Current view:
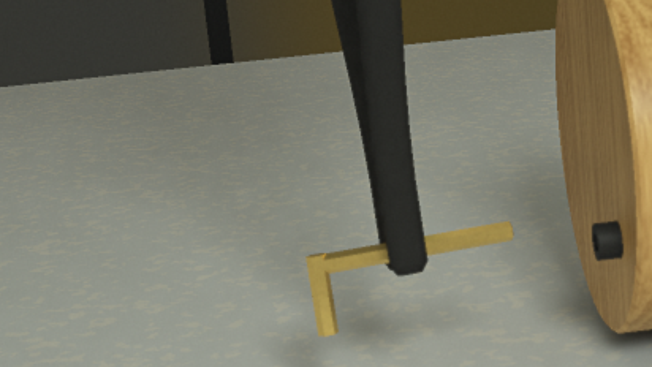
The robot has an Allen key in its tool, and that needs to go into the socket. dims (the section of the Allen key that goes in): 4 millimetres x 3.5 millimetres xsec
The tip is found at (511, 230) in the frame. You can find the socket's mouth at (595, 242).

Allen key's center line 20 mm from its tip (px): (413, 248)
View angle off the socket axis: 79°
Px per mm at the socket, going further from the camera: 0.9
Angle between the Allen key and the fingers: 90°

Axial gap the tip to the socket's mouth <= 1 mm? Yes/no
No
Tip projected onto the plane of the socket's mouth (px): (594, 220)
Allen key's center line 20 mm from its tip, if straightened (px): (411, 242)

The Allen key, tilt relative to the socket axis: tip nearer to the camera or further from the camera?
Further

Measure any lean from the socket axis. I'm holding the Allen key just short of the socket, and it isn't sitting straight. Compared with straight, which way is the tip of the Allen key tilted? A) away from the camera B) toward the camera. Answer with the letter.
A

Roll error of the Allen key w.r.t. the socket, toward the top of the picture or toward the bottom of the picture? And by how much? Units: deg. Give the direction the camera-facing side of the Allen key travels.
Can't tell exactly from this view: somewhere between 14° up and 23° down. A closer look or another angle would help.

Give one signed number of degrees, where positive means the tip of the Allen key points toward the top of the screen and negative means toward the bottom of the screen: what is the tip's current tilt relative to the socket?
4

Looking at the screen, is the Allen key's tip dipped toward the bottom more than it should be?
No
